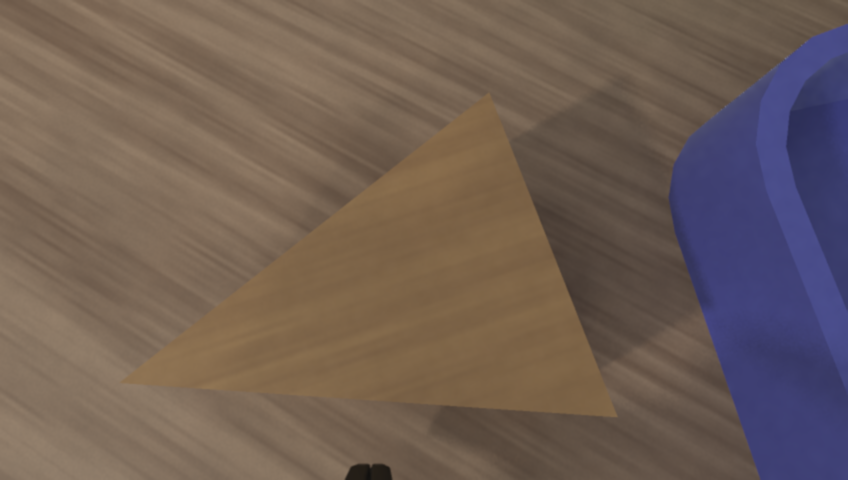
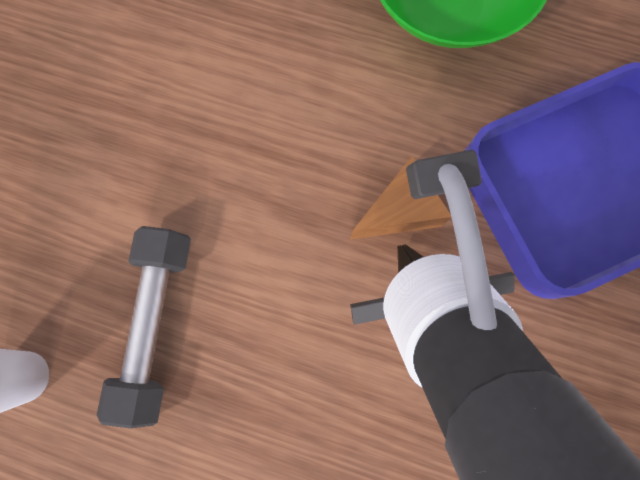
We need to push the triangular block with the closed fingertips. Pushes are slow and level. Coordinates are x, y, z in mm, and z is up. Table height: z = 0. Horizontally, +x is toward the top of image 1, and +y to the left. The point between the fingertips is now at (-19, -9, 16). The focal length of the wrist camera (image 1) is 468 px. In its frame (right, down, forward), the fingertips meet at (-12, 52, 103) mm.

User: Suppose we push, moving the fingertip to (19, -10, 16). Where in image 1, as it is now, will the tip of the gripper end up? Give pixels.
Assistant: (382, 299)

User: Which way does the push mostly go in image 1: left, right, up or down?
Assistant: up

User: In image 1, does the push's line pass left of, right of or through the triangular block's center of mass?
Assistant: Left of it

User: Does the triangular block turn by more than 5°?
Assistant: Yes
